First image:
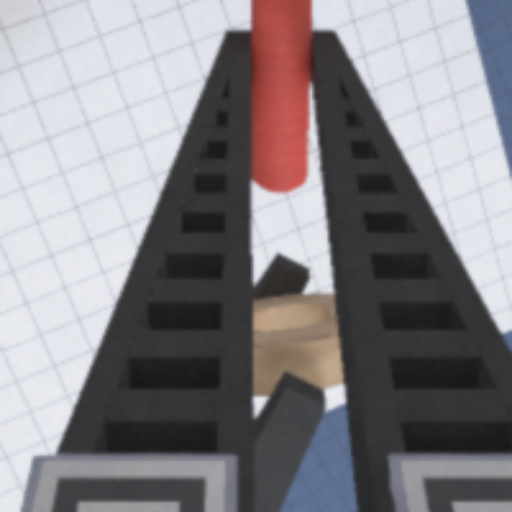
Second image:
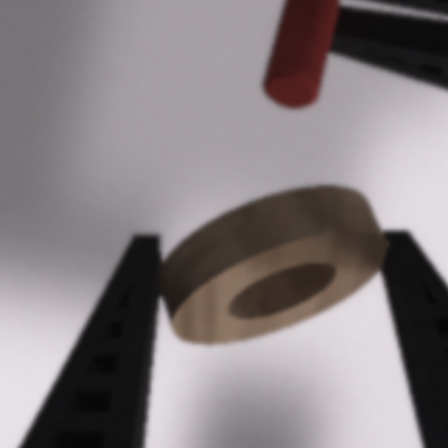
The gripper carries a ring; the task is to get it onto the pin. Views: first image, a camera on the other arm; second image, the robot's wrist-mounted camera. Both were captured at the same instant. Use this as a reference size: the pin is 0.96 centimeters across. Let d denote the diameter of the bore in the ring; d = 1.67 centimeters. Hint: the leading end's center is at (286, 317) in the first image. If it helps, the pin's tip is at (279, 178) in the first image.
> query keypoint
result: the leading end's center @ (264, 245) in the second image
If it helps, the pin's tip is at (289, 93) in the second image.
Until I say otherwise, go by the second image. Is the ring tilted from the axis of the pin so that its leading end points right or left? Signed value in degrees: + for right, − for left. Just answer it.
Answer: -32
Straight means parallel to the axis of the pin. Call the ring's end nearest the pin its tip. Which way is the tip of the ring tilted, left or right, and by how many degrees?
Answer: Left, 32 degrees
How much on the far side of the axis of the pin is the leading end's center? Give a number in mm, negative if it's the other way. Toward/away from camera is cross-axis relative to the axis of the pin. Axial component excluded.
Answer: +1.3
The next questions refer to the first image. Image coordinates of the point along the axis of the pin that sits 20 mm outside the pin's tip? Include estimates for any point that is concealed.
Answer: (277, 273)
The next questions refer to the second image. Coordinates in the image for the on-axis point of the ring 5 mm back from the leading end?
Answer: (276, 275)
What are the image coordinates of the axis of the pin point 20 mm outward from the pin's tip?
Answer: (265, 192)
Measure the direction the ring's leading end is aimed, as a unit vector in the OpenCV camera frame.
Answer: [-0.33, -0.80, 0.51]
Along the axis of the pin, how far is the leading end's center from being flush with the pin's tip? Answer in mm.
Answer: 28.3 mm
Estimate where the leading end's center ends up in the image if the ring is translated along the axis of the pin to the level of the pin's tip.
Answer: (298, 101)
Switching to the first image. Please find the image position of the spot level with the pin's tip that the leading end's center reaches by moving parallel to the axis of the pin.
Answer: (288, 184)
